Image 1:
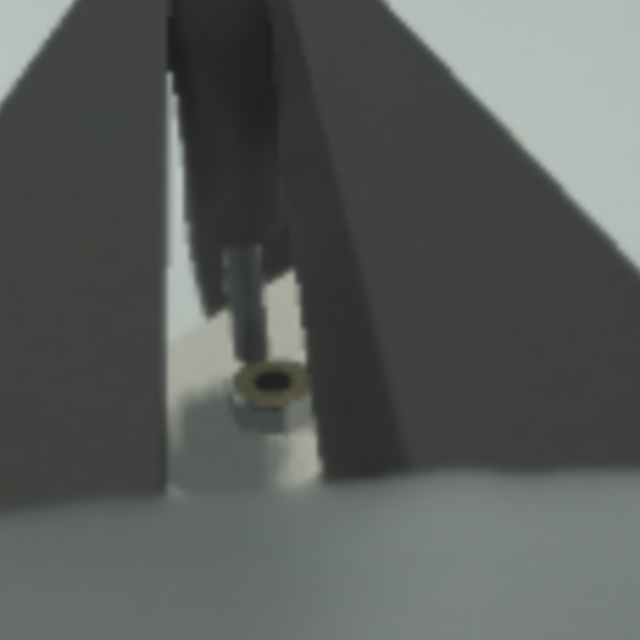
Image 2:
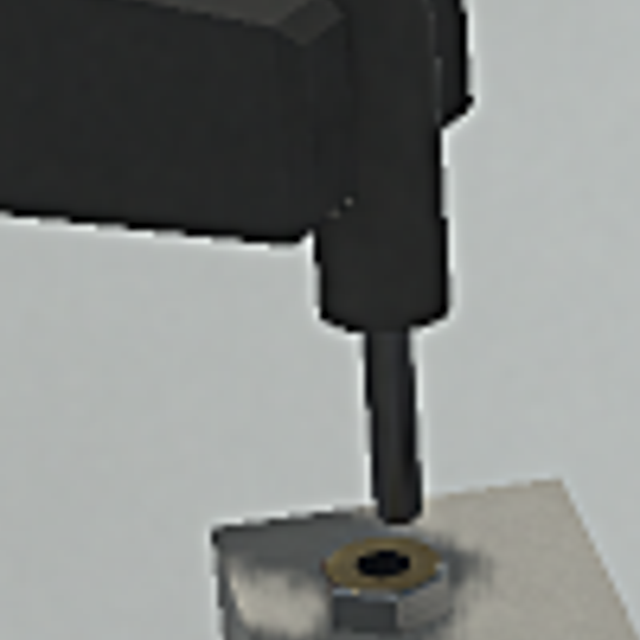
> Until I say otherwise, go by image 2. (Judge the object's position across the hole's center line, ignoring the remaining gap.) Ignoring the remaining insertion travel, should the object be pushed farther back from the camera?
No.
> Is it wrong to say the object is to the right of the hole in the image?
No
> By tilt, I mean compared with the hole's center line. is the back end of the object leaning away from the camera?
yes
